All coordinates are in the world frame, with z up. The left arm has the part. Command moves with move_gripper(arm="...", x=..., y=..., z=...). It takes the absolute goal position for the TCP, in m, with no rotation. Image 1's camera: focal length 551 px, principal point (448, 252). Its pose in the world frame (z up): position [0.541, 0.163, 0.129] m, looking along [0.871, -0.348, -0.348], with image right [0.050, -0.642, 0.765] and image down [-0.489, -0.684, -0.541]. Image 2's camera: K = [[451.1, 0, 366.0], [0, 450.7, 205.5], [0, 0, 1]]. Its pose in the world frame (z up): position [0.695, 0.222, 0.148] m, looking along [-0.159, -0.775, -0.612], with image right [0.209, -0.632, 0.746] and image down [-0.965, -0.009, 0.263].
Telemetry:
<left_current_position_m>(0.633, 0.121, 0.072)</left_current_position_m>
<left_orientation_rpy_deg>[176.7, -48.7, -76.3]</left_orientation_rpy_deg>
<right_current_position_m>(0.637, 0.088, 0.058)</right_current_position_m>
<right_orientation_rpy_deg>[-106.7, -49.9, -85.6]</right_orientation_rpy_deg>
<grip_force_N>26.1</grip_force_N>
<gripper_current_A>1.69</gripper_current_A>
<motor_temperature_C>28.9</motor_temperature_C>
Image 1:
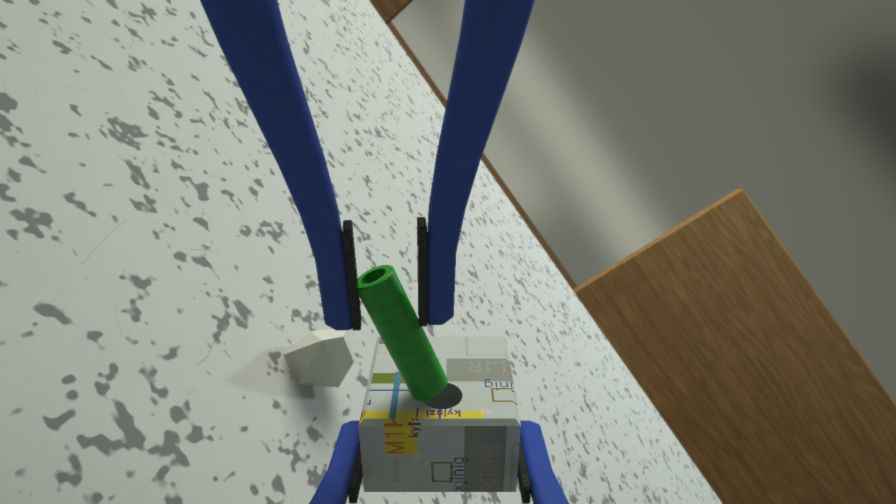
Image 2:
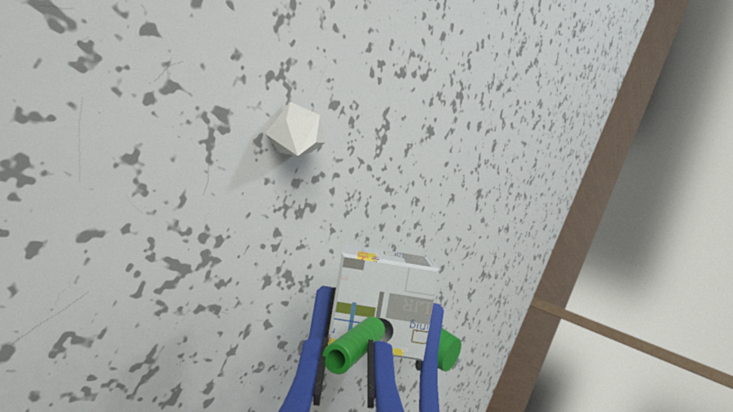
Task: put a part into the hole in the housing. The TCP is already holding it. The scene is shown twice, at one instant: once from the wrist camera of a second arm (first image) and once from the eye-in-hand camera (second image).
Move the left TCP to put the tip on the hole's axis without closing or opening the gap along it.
move_gripper(arm="left", x=0.632, y=0.119, z=0.074)
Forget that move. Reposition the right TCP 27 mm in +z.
move_gripper(arm="right", x=0.637, y=0.088, z=0.085)
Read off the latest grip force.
26.1 N
